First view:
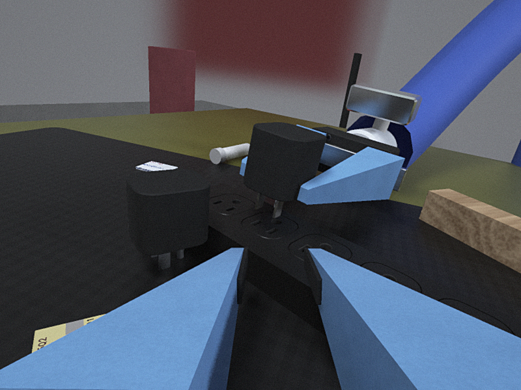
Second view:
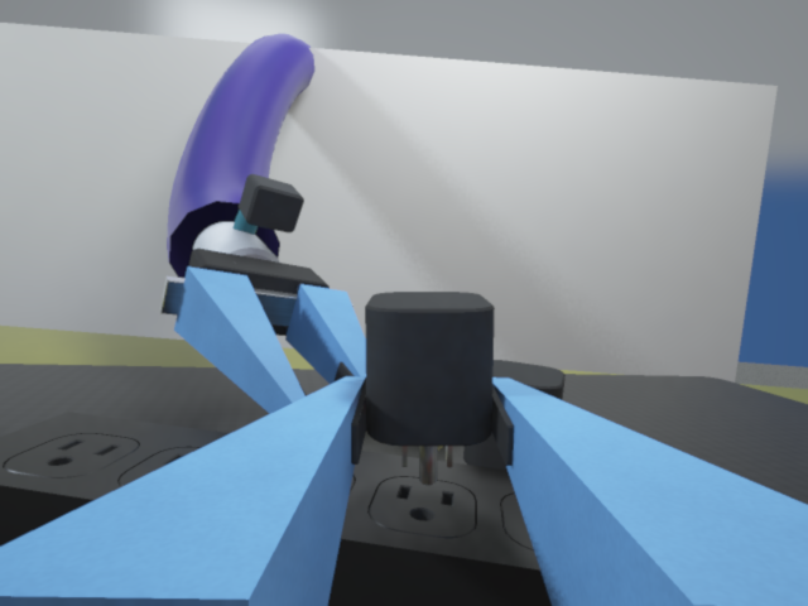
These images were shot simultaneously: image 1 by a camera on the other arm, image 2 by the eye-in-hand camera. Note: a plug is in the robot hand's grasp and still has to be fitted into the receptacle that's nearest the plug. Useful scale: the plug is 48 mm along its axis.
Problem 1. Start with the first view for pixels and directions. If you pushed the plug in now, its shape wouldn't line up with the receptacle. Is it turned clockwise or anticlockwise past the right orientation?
It's turned anticlockwise past it.
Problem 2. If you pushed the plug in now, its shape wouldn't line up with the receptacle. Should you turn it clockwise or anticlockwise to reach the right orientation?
Turn it clockwise.
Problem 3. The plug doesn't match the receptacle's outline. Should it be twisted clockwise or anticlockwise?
clockwise
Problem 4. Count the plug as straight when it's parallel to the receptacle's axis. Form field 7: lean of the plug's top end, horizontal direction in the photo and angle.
Right, 5°
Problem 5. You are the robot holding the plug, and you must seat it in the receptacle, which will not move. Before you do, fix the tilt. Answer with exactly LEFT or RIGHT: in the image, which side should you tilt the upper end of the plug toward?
LEFT
